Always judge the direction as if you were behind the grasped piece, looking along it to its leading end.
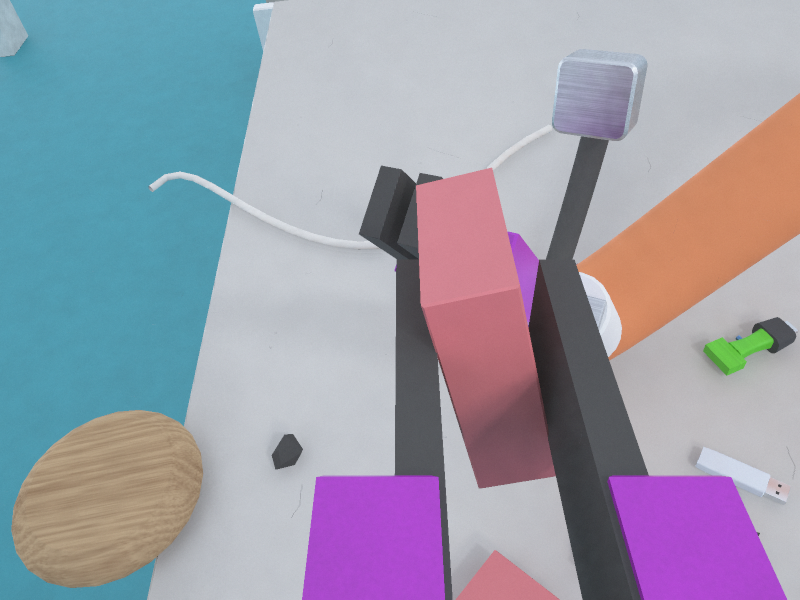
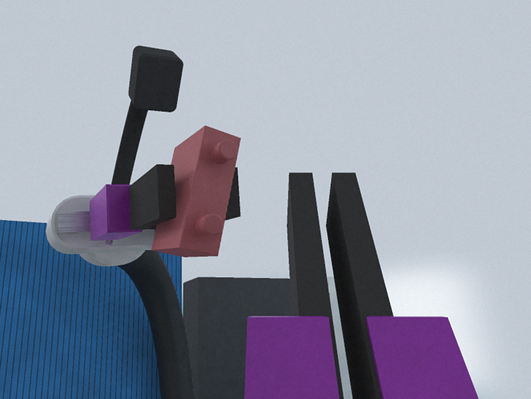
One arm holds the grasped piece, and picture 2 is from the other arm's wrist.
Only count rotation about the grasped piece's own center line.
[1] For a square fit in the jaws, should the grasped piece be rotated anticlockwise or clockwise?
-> clockwise

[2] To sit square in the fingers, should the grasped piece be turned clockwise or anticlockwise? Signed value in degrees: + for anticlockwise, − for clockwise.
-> -15
